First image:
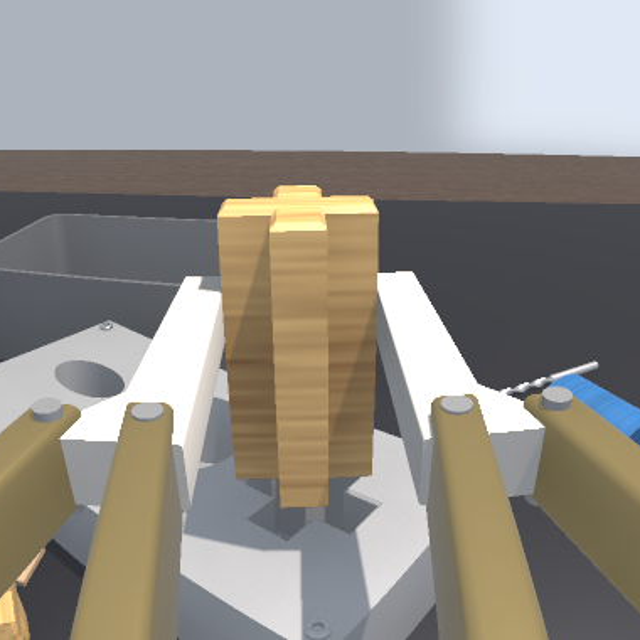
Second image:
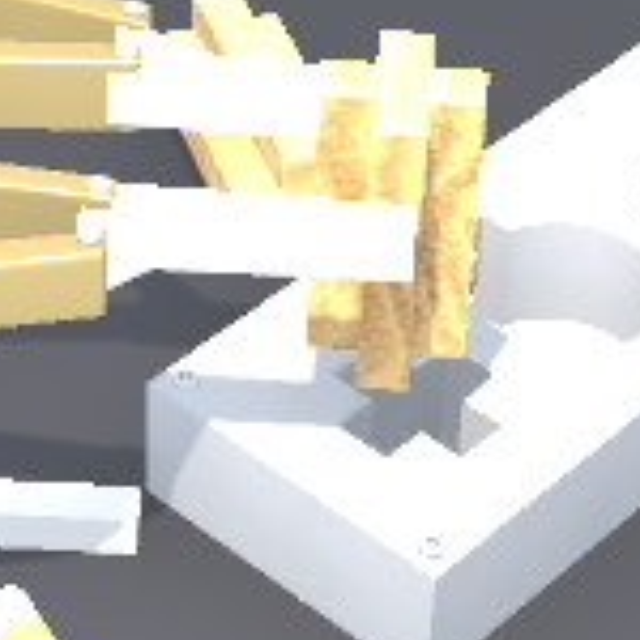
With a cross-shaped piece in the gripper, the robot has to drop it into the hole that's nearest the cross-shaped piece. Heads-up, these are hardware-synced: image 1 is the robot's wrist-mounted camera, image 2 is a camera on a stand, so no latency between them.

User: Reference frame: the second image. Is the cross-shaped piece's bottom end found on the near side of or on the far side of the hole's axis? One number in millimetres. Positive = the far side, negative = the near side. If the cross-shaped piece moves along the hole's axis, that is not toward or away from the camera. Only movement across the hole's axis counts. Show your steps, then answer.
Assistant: The second image: leading end at (385, 339), hole at (418, 397)
The first image: leading end at (303, 468), hole at (309, 492)
Let g be the gap along the axis, d the offset away from the second image's camera, and s the offset to the right in the second image
s ≈ -7.7 mm
In the second image it looks 11.3 mm out along the axis: 0.73 g + 0.68 d + 0.01 s = 11.3
In the first image it looks -1.2 mm across the axis (right is positive): -1.0 d = -1.2
Solving: g = 14.5 mm, d = 1.2 mm
=> +1.2
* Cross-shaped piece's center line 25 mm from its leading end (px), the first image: (301, 383)
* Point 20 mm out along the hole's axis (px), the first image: (307, 432)
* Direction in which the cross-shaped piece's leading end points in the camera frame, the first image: [0.02, 0.97, 0.23]
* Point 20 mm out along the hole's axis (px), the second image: (423, 325)
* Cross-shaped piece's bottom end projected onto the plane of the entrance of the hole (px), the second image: (381, 389)
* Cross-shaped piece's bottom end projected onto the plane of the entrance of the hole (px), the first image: (304, 511)

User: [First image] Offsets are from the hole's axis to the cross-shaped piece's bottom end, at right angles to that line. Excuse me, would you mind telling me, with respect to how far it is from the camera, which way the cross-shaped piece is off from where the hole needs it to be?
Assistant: Too near the camera
